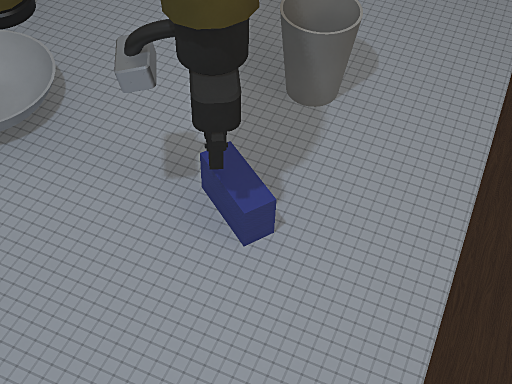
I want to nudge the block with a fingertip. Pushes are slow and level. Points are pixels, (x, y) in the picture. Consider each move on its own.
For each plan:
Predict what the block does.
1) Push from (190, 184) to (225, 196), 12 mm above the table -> It slides, and turns clockwise by about 25° (seen from above).
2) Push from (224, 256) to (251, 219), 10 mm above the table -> It slides, and turns counterclockwise by about 40° (seen from above).
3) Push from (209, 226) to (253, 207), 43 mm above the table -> It slides, and turns counterclockwise by about 25° (seen from above).
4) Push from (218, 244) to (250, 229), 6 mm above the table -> It slides, and turns counterclockwise by about 35° (seen from above).
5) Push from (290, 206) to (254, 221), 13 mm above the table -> It slides, and turns clockwise by about 25° (seen from above).
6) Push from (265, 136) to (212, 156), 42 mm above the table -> It slides, and turns counterclockwise by about 30° (seen from above).
